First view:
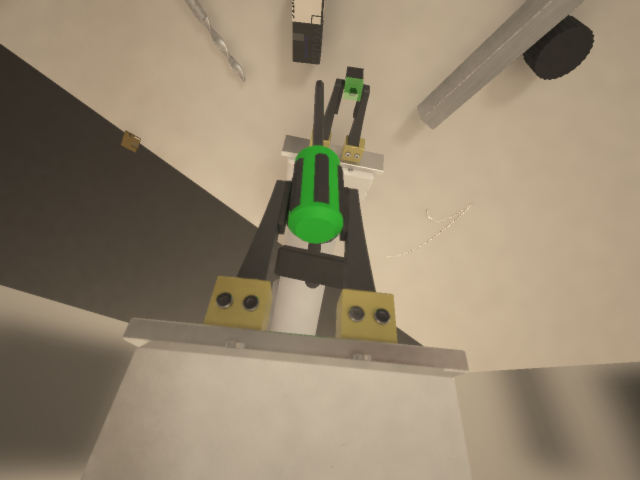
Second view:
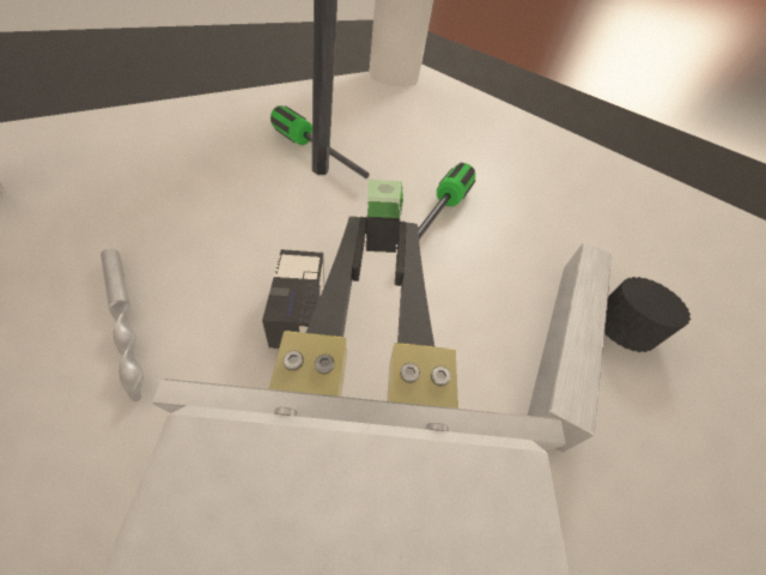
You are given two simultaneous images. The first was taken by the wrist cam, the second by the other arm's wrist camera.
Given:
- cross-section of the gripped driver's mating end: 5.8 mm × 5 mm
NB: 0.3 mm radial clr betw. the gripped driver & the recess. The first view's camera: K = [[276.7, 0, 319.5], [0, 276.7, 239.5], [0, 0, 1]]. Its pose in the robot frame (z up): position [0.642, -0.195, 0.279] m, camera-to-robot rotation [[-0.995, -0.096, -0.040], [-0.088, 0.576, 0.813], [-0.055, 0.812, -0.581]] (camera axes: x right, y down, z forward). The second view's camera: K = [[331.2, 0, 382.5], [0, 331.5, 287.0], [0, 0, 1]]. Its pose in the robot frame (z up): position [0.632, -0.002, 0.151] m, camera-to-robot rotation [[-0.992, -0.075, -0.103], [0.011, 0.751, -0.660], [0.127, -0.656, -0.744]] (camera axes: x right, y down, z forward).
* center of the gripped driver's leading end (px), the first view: [319, 83]
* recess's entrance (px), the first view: [352, 92]
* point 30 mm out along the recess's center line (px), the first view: [351, 116]
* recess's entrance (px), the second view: [385, 188]
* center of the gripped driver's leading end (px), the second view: [320, 172]
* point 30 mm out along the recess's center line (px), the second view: [394, 92]
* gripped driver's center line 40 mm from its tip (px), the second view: [324, 26]
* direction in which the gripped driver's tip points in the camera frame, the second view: [-0.17, 0.68, 0.72]
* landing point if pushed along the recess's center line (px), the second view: [320, 179]
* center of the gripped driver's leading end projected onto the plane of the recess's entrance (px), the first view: [320, 82]
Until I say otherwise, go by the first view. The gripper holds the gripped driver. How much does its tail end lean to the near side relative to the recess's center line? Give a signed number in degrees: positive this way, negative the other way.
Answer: 1.8
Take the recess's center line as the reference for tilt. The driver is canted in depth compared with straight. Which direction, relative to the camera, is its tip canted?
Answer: Away from the camera
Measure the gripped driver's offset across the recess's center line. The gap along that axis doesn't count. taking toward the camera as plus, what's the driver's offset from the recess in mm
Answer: +3 mm
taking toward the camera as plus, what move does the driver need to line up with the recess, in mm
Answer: -3 mm
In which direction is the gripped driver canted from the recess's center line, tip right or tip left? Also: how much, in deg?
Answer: left, 5.2°
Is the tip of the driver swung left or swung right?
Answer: It's swung left.
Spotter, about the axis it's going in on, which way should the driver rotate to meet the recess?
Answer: Clockwise
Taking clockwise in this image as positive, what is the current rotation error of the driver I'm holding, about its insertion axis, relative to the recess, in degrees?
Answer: -15.3°
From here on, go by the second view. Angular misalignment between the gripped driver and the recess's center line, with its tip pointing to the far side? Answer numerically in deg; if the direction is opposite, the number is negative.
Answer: -1.5
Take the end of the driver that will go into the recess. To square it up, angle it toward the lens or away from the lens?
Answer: Away from the lens
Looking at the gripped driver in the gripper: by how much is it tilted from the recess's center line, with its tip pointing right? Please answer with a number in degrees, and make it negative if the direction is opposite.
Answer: -5.2
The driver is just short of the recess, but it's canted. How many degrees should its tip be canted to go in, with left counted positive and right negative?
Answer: -5.2°
